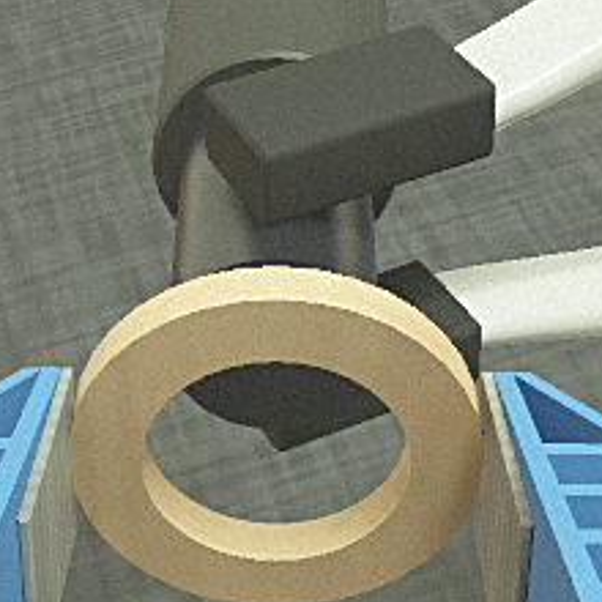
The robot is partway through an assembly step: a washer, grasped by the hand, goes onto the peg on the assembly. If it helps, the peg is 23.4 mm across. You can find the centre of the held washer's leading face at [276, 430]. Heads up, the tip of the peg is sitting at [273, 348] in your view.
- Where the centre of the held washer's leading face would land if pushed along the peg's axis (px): [277, 261]

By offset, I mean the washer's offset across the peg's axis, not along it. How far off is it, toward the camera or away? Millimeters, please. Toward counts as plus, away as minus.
+11 mm
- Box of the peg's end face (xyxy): [165, 259, 381, 428]
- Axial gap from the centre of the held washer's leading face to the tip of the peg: 26 mm

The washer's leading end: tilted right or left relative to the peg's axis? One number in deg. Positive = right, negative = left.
0
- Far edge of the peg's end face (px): [272, 429]
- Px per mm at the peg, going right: 9.2
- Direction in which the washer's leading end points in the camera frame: [0.02, -0.68, 0.73]
